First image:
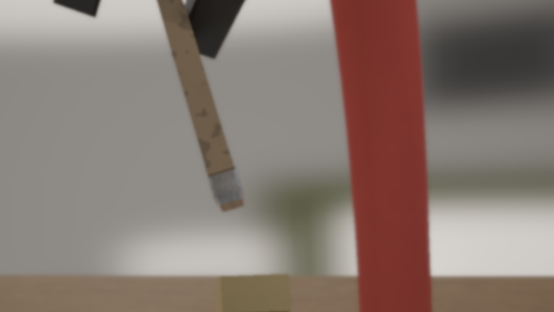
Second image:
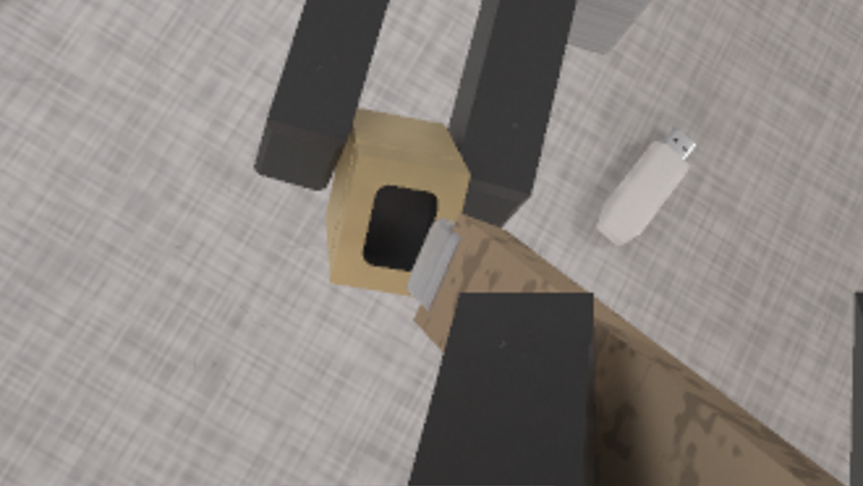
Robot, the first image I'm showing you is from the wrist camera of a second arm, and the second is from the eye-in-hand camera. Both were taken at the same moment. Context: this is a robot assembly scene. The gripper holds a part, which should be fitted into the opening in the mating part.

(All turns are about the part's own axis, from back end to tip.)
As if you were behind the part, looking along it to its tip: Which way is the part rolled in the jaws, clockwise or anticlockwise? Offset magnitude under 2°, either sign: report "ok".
clockwise
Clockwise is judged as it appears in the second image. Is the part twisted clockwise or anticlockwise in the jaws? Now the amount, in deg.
clockwise, 26.4°
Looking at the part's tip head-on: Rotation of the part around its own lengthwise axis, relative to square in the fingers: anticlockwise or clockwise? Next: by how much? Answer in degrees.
anticlockwise, 26.4°
